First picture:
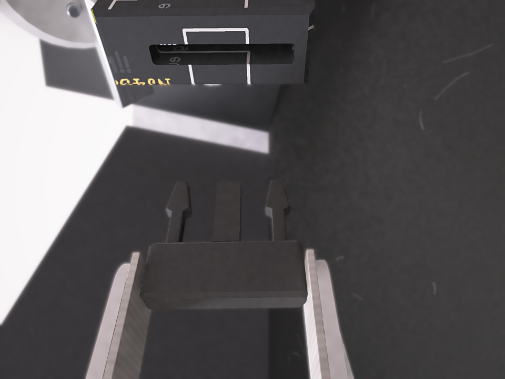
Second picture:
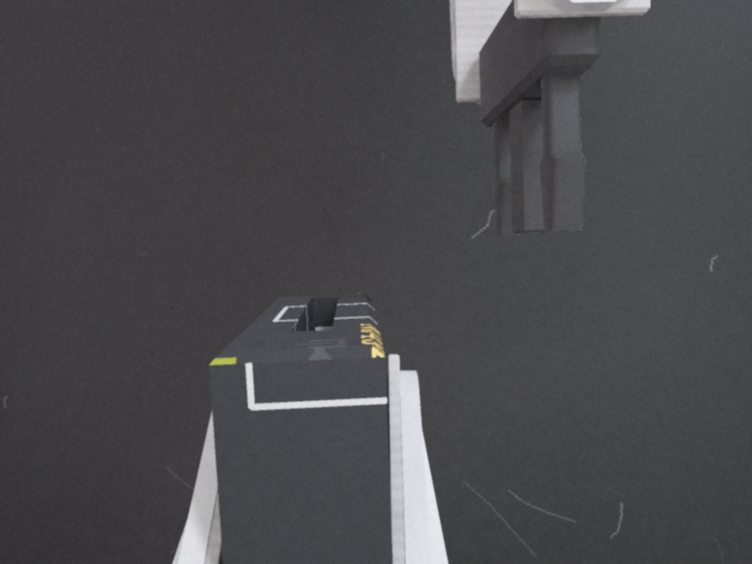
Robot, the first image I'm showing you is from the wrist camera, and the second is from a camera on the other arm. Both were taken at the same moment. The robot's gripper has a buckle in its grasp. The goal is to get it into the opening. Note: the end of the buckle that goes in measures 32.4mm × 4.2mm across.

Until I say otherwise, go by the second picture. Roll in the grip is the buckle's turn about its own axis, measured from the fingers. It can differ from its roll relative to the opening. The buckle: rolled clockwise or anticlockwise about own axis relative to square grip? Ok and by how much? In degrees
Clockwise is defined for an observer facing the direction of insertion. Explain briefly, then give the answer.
Across its leading end, its midline runs from (518, 233) to (545, 232)
Square in the fingers, that would run from (518, 233) to (545, 232)
So it's rolled about 0°
Answer: 0°
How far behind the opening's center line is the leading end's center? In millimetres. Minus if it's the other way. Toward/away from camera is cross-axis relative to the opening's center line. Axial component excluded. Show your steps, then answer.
The second picture: leading end at (531, 233), opening at (319, 310)
The first picture: leading end at (229, 185), opening at (222, 54)
Let g be the gap along the axis, d the offset away from the second picture's camera, and s the offset to the right in the second picture
s ≈ 33.1 mm
In the second picture it looks 10.2 mm out along the axis: 0.99 g + 0.15 d - 0.03 s = 10.2
In the first picture it looks 8.0 mm across the axis (right is positive): 0.99 d + 0.12 s = 8.0
Solving: g = 10.7 mm, d = 4.1 mm
Answer: 4.1
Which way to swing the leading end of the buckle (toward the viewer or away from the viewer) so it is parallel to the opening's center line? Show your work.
If it were straight, the buckle would be seen about 89° from end-on
It's seen about 91° from end-on
Its back end leans 91 - 89 = 2° away from the viewer, so its leading end points toward the viewer
Answer: away
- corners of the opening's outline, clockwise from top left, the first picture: (147, 44), (295, 43), (294, 64), (153, 65)
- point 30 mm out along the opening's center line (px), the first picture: (207, 143)
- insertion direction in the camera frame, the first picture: [0.03, -0.76, 0.65]
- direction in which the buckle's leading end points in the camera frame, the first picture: [0.00, -0.76, 0.65]
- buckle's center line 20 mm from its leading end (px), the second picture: (528, 102)
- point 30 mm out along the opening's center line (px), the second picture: (309, 112)
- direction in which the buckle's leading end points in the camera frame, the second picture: [0.04, 1.00, 0.06]
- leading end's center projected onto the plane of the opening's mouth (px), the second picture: (532, 301)
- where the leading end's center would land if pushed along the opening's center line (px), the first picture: (232, 158)
